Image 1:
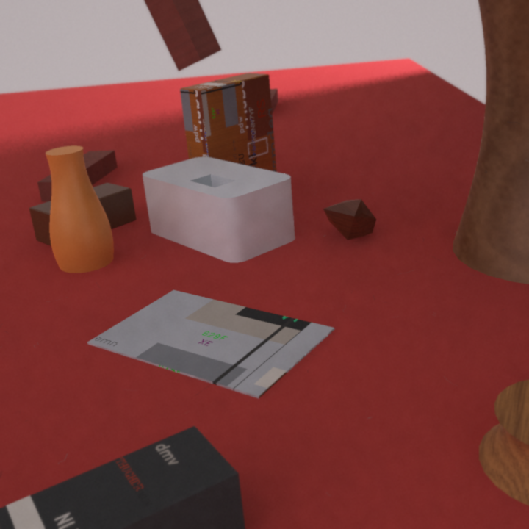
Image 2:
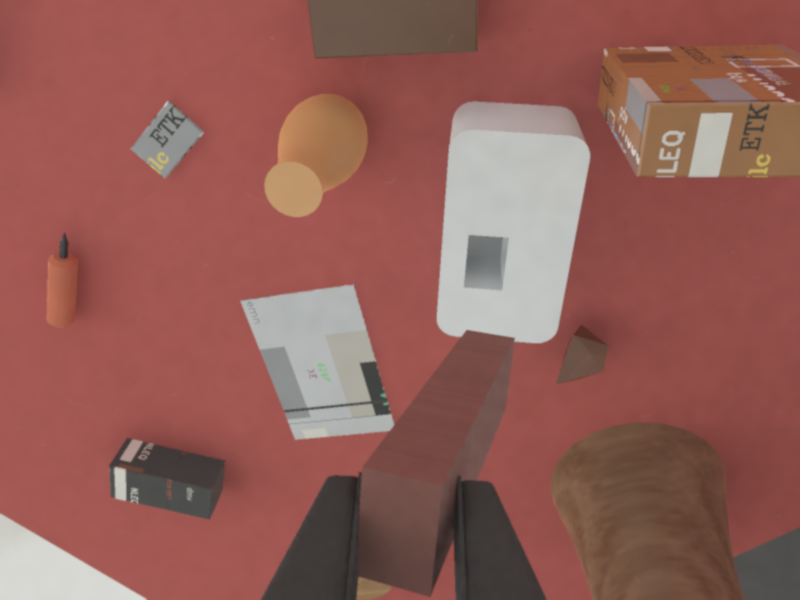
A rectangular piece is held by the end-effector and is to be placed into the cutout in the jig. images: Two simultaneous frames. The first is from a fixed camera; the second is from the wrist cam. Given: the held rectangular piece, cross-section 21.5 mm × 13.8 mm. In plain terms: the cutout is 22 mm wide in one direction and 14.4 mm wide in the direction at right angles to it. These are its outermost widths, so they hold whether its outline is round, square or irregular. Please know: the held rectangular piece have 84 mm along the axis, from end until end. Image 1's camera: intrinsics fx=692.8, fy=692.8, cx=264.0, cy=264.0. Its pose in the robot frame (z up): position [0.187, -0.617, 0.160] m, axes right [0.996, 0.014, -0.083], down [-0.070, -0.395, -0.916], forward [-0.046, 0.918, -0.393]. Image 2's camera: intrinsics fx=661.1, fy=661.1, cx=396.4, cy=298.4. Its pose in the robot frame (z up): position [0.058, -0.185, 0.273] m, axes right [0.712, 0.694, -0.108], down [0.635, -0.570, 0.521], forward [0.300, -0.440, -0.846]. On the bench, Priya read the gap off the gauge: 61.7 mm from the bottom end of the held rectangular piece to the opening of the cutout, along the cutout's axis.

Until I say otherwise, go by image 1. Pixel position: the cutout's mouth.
(212, 180)
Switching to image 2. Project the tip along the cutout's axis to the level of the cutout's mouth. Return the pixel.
(485, 265)
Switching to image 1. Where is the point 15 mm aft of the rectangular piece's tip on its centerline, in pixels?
(186, 31)
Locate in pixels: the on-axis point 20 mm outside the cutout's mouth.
(208, 143)
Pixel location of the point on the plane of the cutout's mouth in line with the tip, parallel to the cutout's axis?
(213, 181)
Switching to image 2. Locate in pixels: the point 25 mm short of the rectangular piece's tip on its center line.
(468, 401)
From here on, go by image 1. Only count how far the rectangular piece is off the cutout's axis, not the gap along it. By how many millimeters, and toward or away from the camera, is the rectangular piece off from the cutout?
0.9 mm toward the camera.
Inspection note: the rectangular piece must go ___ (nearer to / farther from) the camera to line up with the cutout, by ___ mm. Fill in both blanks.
Farther from, 0.9 mm
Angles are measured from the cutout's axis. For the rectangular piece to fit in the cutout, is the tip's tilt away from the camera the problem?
No
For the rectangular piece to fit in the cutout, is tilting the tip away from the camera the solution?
Yes
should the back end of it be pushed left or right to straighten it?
right
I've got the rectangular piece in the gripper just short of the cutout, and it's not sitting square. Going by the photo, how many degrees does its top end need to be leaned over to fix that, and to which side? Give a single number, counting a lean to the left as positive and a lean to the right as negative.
-20°
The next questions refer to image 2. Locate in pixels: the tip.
(486, 369)
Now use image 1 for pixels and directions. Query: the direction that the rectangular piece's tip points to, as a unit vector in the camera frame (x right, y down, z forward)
[0.42, 0.86, 0.29]
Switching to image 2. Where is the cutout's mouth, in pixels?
(485, 263)
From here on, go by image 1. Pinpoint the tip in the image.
(199, 60)
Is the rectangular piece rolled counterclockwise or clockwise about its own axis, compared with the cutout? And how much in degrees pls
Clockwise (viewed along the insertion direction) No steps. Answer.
1 deg counterclockwise
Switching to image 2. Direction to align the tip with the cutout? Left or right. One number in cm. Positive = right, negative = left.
0.02
